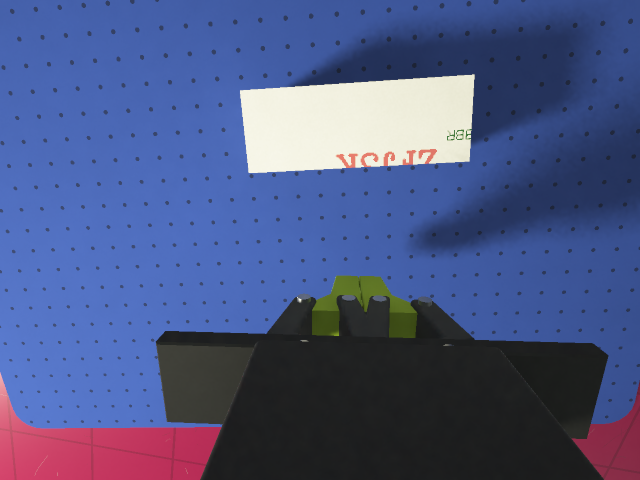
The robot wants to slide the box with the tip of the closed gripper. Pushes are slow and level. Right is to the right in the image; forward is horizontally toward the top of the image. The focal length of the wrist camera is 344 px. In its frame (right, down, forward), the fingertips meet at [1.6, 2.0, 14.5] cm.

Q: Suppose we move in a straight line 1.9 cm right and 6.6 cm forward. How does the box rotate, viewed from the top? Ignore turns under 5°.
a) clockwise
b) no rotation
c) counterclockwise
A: c

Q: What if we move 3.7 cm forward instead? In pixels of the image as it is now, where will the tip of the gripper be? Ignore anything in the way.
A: [360, 200]

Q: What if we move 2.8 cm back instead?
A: [356, 346]
